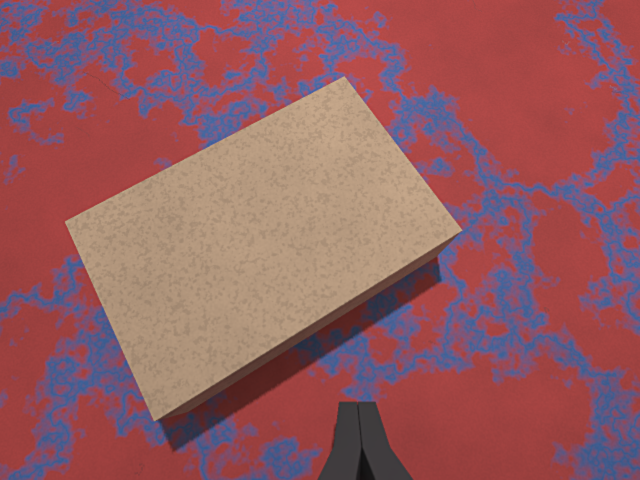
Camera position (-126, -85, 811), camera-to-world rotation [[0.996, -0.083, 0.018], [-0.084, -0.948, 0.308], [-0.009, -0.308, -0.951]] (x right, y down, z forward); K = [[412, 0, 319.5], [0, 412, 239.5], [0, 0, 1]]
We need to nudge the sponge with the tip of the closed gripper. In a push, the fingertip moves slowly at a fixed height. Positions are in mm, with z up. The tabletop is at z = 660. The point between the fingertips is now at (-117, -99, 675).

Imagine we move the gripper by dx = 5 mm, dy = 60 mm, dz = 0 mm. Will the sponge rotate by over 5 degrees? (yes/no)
yes

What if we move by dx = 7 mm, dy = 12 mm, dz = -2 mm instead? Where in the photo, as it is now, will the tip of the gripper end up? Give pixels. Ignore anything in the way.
(372, 375)

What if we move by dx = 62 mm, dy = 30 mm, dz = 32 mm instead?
(596, 281)

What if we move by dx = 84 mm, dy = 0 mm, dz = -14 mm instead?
(600, 392)
